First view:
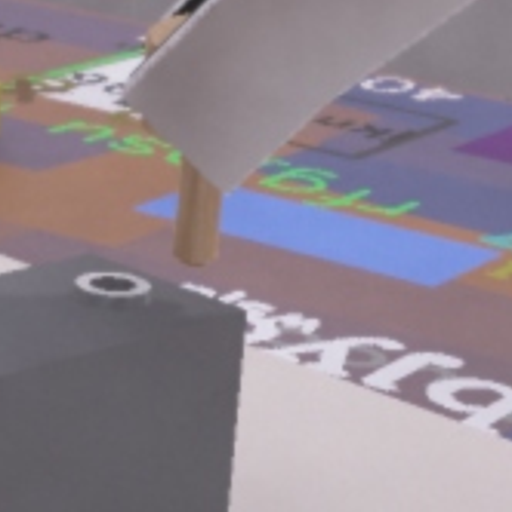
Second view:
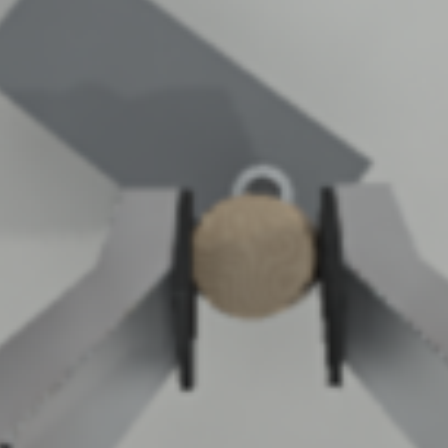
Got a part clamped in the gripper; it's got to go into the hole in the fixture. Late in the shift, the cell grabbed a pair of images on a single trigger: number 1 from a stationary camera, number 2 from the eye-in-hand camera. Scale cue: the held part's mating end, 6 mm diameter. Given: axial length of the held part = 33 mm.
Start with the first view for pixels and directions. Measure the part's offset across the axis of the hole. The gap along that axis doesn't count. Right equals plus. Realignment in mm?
-10.8 mm
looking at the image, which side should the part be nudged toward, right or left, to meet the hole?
left
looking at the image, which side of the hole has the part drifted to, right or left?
right
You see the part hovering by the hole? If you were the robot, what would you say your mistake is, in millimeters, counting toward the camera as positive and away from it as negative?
-3.0 mm
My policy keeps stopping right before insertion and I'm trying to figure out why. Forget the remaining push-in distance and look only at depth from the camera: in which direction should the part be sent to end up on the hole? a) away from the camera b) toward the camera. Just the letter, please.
b
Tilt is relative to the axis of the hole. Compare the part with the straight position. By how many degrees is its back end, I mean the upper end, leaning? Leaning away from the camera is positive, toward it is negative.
-10°
